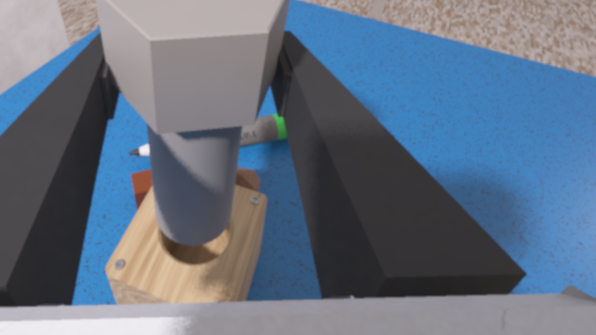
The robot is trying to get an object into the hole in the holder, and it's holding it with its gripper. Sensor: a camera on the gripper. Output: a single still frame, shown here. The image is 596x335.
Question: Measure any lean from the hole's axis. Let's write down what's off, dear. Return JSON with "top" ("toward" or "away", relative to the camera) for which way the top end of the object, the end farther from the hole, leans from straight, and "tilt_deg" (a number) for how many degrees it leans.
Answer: {"top": "toward", "tilt_deg": 2}
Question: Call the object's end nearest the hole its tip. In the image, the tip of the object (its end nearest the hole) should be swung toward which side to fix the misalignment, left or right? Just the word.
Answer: right
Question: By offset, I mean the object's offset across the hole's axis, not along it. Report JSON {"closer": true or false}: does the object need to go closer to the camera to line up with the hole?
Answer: {"closer": false}
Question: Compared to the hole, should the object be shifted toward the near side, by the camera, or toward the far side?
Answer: Toward the far side, 10.3 mm.
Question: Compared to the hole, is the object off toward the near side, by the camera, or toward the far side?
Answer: Toward the near side, 10.3 mm.
